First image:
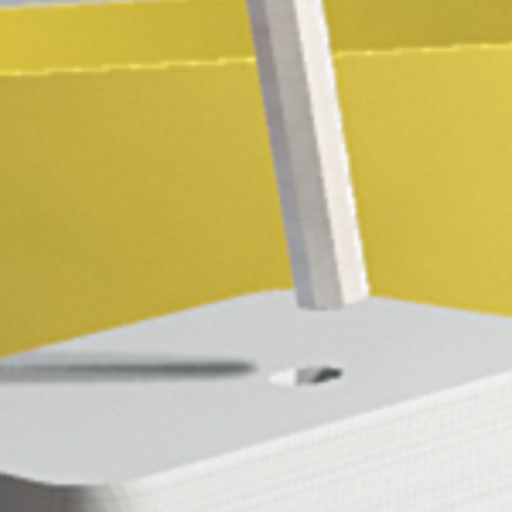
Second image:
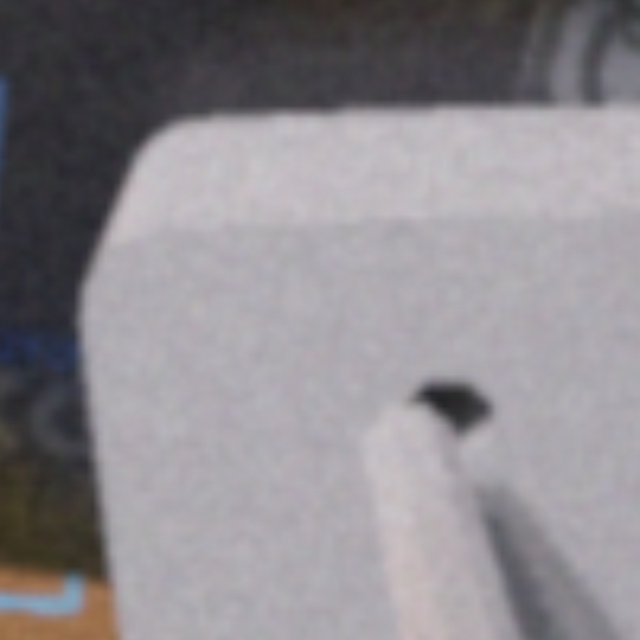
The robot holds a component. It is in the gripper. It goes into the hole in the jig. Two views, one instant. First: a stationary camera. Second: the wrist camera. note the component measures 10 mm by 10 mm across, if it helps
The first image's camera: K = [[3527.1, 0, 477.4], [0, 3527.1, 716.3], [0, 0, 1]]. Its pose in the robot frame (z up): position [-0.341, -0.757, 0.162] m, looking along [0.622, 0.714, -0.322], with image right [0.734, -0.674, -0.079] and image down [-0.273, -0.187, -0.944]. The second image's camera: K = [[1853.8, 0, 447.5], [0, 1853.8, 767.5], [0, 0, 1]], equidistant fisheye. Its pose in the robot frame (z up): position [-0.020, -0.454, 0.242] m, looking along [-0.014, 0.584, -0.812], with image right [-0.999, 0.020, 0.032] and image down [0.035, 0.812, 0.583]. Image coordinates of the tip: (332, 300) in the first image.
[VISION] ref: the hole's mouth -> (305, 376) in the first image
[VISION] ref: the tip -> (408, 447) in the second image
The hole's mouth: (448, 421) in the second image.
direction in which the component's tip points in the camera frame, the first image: [0.14, 0.91, 0.39]
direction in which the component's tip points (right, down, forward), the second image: [-0.13, -0.57, 0.81]
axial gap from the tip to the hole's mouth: 10.6 mm
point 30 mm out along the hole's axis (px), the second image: (457, 544)
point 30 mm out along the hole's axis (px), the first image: (286, 172)
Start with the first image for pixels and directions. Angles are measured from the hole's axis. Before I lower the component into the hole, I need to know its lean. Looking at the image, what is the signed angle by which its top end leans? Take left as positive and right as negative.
4°
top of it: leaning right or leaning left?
left
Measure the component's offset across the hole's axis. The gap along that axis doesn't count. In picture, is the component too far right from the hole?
Yes
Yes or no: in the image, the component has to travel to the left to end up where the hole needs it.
Yes
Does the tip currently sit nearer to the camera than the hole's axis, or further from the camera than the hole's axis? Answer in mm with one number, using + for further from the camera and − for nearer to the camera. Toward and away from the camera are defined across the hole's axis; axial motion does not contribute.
1.4
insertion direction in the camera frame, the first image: [0.08, 0.94, 0.32]
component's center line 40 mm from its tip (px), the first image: (288, 29)
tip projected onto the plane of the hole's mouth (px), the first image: (339, 370)
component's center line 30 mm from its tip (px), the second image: (441, 576)
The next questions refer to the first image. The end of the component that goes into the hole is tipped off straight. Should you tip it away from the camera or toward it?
toward
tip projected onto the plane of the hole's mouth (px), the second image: (406, 407)
